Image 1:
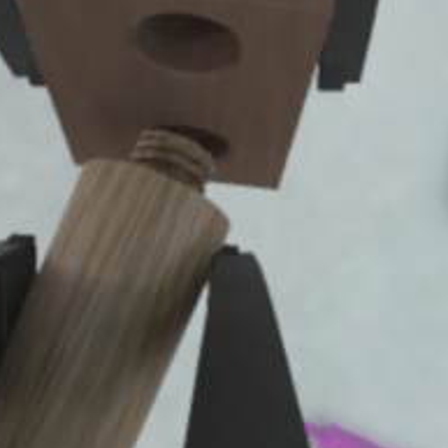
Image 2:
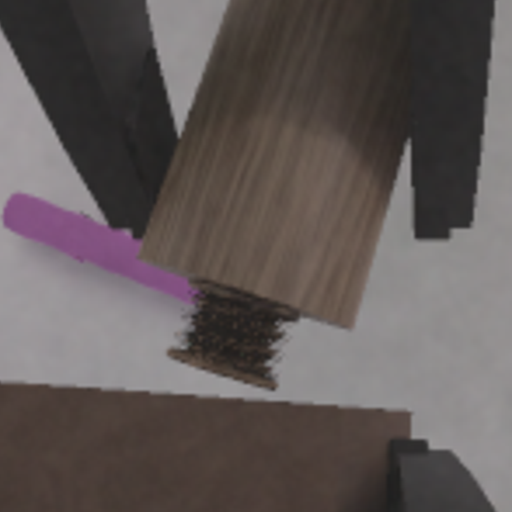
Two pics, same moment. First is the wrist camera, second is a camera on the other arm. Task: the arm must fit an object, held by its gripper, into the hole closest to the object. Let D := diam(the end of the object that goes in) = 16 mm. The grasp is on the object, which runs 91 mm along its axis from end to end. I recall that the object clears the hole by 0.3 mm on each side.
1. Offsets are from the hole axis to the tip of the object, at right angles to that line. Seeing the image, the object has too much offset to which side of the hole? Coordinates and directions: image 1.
The left
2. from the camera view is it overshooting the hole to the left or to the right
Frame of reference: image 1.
to the left
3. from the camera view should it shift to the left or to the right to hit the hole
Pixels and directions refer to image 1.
to the right
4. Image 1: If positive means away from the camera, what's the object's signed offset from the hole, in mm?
-4.3 mm
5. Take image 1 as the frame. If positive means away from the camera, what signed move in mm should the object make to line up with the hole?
+4.3 mm
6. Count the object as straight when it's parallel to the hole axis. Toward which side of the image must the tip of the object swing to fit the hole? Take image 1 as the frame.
Left
